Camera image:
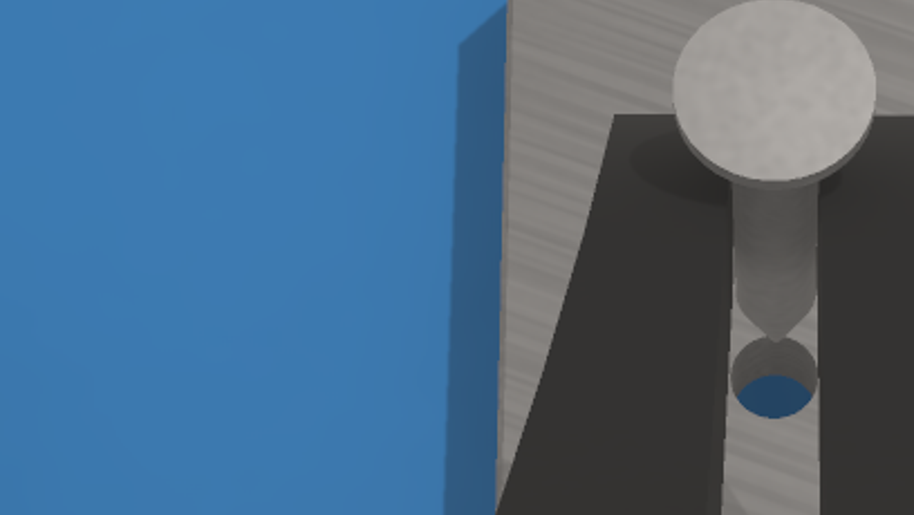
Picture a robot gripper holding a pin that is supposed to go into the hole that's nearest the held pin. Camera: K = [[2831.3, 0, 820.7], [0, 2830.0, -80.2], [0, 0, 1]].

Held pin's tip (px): (776, 336)
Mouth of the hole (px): (774, 376)
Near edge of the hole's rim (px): (774, 418)
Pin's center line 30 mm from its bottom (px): (774, 91)
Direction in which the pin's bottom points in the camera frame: [-0.01, 0.51, 0.86]
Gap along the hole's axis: 7.9 mm
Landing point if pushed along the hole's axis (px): (776, 388)
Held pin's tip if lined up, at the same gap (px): (773, 324)
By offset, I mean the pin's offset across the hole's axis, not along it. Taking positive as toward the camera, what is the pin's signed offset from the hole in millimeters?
+0.7 mm
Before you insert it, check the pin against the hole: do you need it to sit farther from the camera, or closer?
Farther
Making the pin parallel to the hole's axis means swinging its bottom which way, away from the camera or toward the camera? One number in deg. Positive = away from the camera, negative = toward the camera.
0
